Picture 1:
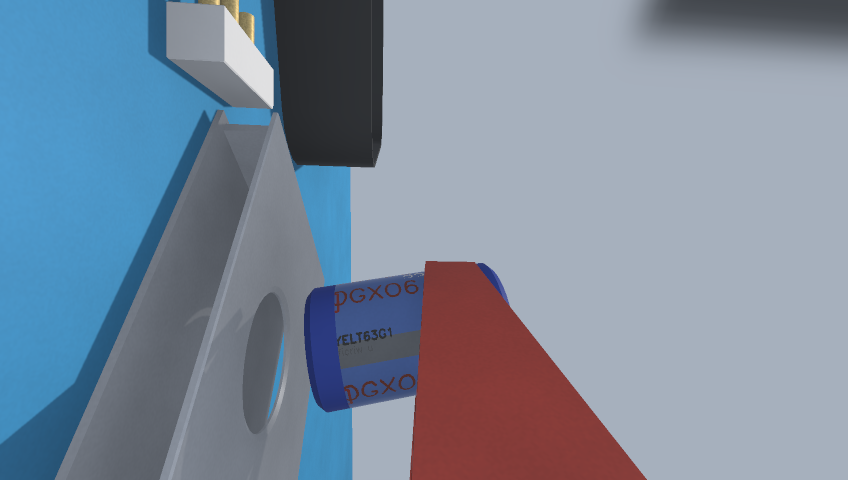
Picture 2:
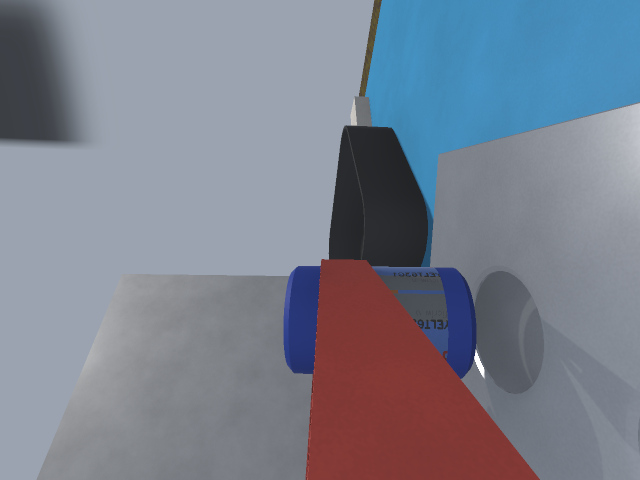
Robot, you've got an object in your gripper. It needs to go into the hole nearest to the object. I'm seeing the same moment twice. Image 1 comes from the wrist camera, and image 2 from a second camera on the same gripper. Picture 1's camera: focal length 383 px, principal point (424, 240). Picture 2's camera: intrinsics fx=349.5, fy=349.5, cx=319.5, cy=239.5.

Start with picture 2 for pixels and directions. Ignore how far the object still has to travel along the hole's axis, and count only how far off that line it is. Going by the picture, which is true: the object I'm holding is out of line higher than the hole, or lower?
higher

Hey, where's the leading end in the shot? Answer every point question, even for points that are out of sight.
(459, 321)

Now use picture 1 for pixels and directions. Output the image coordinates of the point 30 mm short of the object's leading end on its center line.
(410, 332)

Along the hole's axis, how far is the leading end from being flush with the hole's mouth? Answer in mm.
12.4 mm

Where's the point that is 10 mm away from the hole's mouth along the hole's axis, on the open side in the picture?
(305, 359)

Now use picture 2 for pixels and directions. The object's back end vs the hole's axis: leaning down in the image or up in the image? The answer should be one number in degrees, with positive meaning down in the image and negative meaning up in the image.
-1

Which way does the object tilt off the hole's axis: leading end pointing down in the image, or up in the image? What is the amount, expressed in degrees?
Down, 1 degree

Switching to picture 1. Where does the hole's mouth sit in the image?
(271, 359)

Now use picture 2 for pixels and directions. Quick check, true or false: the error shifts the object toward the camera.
False

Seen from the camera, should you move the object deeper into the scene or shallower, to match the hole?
Shallower

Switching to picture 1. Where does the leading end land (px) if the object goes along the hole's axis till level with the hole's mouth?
(274, 349)

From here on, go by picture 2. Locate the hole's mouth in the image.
(499, 329)

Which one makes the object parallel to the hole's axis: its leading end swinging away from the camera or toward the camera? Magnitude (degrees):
Away, 10 degrees

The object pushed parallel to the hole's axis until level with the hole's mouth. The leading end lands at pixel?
(493, 321)

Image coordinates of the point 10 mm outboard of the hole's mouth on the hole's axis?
(471, 329)

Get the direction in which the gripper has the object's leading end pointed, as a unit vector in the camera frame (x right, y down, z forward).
[1.00, 0.00, -0.09]

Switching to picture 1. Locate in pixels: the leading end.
(315, 349)

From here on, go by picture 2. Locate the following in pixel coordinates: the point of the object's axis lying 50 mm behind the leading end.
(315, 318)

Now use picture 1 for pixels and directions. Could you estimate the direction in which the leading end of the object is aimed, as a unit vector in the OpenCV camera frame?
[-0.98, 0.14, -0.14]

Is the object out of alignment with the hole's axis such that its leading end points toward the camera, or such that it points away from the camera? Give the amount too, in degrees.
Toward, 1 degree

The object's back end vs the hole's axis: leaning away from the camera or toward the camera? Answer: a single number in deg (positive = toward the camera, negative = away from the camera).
-1
